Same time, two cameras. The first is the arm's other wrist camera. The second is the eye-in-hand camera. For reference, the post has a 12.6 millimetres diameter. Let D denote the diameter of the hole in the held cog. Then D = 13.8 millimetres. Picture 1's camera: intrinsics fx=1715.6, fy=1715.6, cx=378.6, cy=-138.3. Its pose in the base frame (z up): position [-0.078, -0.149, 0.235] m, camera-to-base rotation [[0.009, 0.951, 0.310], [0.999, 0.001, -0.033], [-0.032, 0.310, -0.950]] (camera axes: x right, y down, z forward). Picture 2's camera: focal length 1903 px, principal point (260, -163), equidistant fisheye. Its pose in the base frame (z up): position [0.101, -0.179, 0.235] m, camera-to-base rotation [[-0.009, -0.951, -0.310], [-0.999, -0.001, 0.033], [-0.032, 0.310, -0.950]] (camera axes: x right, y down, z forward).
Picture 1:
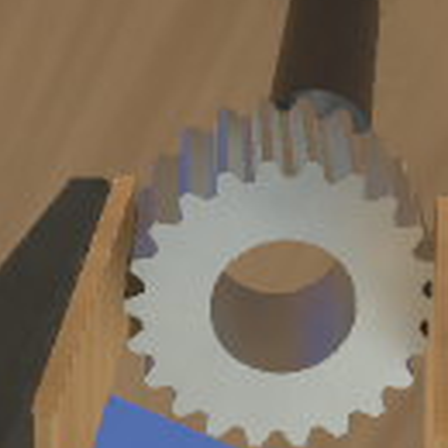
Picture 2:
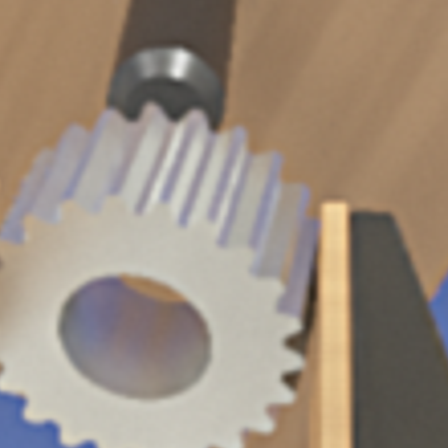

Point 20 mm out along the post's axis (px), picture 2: (147, 206)
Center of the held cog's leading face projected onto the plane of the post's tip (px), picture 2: (186, 132)
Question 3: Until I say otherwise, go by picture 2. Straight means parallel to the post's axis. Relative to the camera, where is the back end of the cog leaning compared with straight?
Away from the camera
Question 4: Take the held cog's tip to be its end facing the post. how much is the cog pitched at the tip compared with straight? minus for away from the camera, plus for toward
+4.7°
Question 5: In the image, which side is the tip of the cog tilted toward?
Right
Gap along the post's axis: 23 mm
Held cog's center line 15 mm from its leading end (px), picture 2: (135, 336)
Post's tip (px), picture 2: (164, 112)
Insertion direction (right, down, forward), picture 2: [0.03, -0.31, 0.95]
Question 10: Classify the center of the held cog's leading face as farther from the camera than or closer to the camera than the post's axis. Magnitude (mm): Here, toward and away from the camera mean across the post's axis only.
Farther, 2 mm
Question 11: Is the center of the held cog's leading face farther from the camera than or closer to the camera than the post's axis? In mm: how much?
Farther, 2 mm
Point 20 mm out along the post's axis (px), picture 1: (301, 238)
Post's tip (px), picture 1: (314, 147)
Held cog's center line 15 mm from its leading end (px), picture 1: (283, 305)
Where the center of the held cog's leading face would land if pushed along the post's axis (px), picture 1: (295, 129)
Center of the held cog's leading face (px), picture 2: (169, 242)
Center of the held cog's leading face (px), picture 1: (277, 231)
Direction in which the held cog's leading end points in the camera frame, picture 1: [-0.09, -0.25, 0.96]
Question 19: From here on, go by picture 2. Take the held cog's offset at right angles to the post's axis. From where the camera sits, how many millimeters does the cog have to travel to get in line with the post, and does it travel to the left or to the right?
3 mm, to the left
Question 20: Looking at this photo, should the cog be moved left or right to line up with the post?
It should be moved left.
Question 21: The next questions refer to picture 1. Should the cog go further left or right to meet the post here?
right
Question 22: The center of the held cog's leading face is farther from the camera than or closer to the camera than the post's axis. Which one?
Closer
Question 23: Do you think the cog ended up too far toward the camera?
Yes
